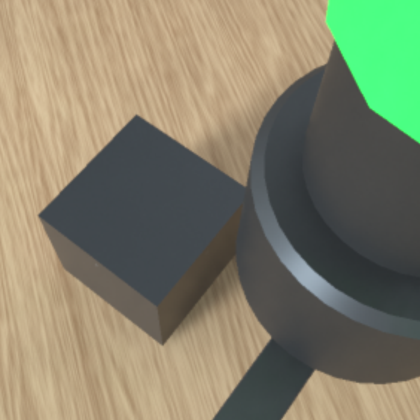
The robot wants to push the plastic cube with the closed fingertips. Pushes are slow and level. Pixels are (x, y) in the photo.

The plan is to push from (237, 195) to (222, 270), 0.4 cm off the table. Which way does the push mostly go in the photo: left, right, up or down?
down

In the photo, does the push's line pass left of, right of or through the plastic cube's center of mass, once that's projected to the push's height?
Right of it

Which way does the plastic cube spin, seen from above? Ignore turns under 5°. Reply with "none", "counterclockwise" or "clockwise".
clockwise
